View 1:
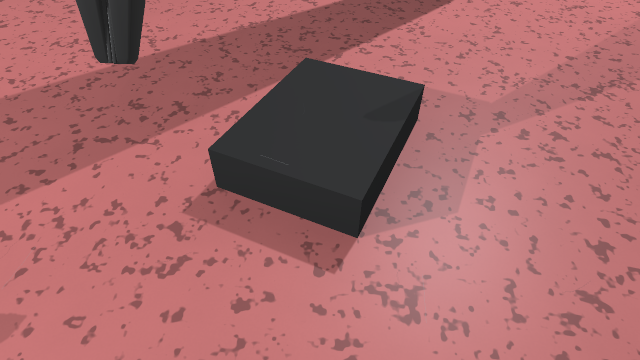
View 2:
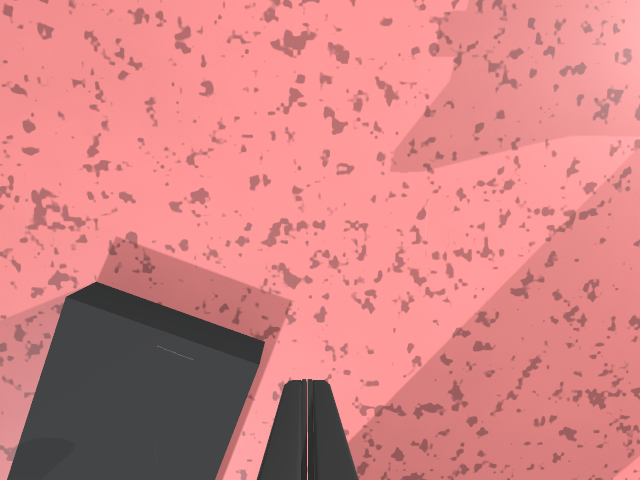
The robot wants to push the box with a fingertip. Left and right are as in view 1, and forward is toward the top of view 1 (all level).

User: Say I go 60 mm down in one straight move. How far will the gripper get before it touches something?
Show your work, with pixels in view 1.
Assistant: Path of the gripper's tip: (117, 63) to (162, 185)
Height above the table: 74 mm to 14 mm
Nothing is in the way.
Answer: All the way
